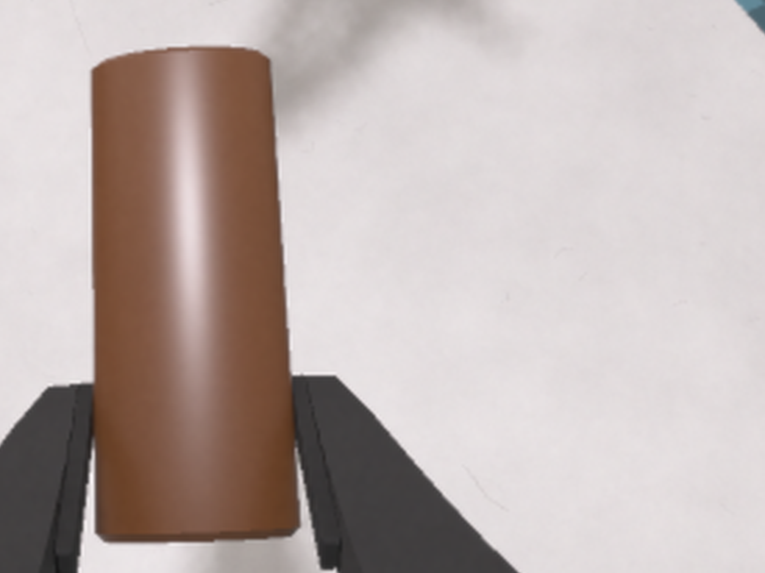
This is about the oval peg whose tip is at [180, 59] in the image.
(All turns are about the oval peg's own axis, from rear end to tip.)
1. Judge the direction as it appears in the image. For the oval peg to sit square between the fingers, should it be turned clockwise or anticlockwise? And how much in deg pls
5 degrees clockwise
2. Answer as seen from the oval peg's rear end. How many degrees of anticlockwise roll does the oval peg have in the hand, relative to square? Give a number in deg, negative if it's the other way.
5
